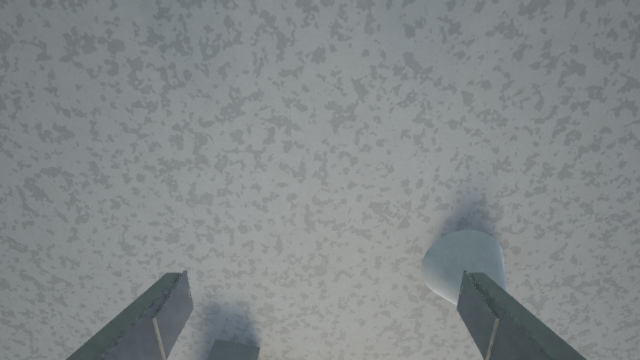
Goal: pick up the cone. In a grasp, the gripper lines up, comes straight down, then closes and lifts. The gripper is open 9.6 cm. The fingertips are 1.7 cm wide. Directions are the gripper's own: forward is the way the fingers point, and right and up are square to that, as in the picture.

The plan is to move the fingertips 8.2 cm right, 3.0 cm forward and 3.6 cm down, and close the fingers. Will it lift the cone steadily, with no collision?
Yes

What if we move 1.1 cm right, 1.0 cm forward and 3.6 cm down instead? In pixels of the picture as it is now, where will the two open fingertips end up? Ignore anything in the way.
[237, 341] and [461, 341]

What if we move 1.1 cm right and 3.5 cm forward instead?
[244, 237] and [451, 237]

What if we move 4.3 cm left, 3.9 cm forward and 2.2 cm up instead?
[124, 190] and [334, 189]
